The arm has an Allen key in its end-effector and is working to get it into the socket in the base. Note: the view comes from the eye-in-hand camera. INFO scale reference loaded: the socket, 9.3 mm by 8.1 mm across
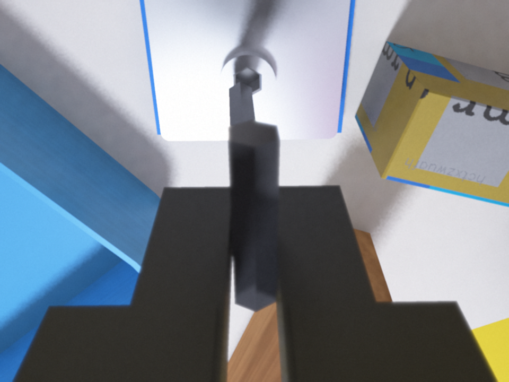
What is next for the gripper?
Swing the Allen key's back end 3 degrees left, pivoting on its leading end. Move the Allen key 2.3 mm right and 0.9 mm to the near side. Then guide it straight in.
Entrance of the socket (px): [247, 82]
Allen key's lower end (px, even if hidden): [240, 93]
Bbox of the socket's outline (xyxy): [235, 69, 259, 95]
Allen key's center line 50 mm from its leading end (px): [246, 178]
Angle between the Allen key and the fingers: 4 degrees
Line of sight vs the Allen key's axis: 23 degrees
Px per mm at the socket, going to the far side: 2.9
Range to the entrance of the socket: 16.3 cm
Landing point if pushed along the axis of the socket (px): [240, 85]
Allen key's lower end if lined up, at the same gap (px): [247, 91]
